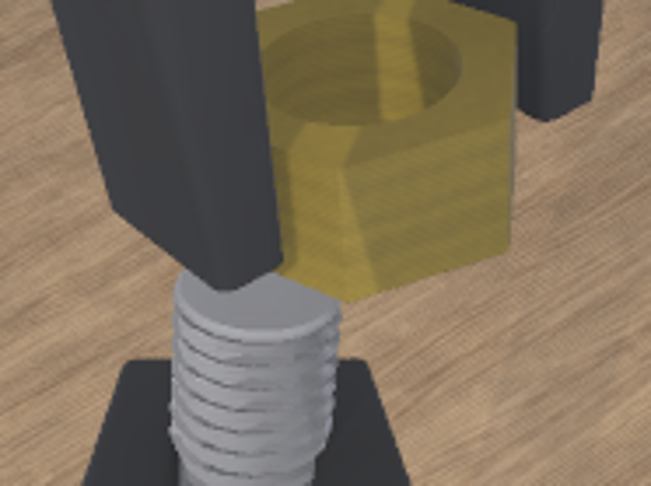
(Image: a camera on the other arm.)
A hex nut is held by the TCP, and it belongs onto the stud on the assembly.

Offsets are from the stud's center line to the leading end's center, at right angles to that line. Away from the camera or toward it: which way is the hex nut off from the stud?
toward

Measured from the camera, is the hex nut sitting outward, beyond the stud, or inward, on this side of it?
Inward

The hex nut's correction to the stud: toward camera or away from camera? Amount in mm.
Away from camera, 1.9 mm.

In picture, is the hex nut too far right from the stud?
Yes

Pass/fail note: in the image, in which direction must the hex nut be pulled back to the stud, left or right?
Left

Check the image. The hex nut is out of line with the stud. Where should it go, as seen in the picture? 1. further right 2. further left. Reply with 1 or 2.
2

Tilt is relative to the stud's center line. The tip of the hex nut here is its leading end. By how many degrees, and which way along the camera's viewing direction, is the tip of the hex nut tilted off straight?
5.6° away from the camera

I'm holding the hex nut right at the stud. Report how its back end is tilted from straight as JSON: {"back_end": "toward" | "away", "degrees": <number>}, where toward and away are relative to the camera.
{"back_end": "toward", "degrees": 5.6}

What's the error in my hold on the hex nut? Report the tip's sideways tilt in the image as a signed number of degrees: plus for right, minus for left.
7.1°

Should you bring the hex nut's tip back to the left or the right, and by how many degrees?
The left, 7.1°
